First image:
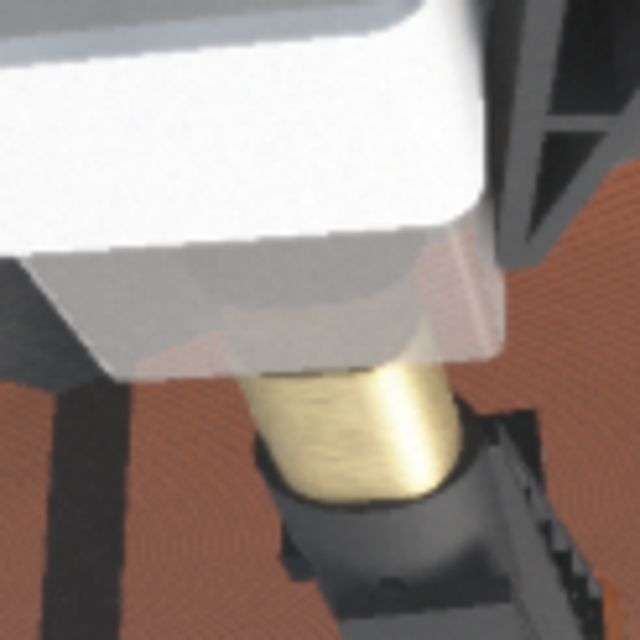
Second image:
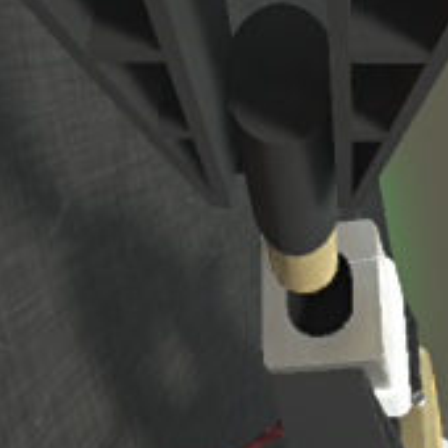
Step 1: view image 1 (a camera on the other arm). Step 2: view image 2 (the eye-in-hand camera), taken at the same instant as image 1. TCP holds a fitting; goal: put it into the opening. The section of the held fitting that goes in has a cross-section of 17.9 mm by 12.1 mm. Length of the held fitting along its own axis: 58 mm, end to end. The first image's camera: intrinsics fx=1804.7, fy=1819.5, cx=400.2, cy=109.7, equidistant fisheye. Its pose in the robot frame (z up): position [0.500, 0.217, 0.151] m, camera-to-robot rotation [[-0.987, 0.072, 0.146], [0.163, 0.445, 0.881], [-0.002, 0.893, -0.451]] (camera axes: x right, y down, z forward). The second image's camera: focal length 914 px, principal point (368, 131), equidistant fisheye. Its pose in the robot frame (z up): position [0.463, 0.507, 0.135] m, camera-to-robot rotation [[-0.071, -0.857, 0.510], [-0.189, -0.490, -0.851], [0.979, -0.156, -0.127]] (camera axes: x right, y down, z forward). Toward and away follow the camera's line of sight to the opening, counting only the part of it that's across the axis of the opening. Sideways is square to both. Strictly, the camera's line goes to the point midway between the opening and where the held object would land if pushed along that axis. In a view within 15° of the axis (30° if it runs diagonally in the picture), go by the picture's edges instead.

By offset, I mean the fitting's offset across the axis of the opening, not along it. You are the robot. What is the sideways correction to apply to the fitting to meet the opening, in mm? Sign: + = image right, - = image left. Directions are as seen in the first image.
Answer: +2.0 mm

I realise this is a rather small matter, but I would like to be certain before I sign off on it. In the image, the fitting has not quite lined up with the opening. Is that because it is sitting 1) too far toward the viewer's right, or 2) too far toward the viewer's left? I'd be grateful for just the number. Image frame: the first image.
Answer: 2

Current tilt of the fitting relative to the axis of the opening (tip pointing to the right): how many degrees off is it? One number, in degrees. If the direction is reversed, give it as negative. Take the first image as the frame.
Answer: 3

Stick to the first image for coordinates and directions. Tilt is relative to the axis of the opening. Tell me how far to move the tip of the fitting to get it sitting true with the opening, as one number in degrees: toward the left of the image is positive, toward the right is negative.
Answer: 3°

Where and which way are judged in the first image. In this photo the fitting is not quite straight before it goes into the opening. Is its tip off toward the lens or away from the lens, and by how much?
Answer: Away from the lens, 7°

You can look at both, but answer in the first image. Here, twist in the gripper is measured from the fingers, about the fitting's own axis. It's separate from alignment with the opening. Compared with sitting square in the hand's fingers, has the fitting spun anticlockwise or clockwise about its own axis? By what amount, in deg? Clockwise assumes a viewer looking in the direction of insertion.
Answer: 4° anticlockwise
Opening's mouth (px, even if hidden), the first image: (304, 224)
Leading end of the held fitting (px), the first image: (320, 317)
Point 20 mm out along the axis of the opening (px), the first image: (353, 330)
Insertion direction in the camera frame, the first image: [-0.16, -0.51, -0.85]
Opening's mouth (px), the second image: (319, 291)
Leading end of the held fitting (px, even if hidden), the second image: (303, 248)
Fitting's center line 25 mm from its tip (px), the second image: (295, 186)
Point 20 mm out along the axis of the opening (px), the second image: (300, 253)
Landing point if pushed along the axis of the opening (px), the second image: (319, 281)
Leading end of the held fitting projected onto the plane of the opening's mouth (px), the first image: (276, 226)

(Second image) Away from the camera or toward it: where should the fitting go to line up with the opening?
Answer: Toward it
